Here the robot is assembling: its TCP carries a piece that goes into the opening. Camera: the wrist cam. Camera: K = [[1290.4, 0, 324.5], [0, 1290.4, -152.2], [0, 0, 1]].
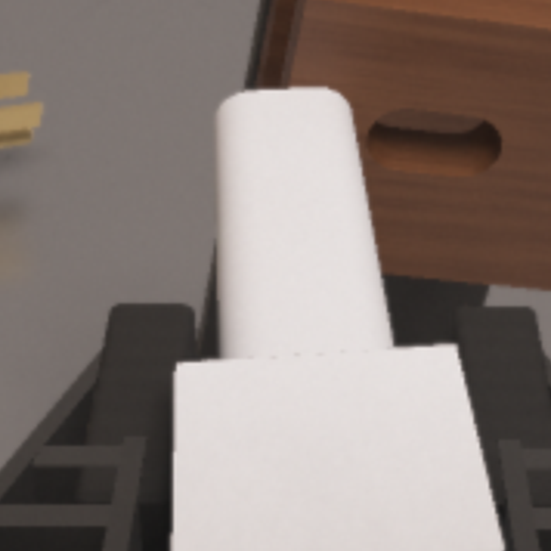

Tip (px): (283, 121)
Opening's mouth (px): (434, 143)
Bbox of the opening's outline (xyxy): [366, 108, 501, 177]
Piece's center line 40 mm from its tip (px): (315, 442)
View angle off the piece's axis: 37°
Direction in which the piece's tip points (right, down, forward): [-0.09, -0.41, 0.91]
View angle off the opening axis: 39°
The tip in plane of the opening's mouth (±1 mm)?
Yes
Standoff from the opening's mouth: 0.5 mm
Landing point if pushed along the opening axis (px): (283, 118)
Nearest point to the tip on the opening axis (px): (435, 146)
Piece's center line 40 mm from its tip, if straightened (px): (289, 452)
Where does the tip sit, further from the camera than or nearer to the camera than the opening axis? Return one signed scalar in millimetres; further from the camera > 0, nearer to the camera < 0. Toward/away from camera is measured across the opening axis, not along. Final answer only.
-5.3
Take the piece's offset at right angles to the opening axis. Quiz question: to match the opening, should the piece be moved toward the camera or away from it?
Away from it
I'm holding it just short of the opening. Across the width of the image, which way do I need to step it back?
To the right.
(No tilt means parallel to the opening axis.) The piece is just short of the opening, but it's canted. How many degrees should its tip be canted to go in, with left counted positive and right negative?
-3°
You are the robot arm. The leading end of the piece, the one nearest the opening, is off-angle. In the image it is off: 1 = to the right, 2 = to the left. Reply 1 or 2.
2
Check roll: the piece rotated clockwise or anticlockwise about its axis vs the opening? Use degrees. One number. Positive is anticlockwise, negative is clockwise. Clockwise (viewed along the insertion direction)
10
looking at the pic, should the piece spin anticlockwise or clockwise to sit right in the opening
clockwise
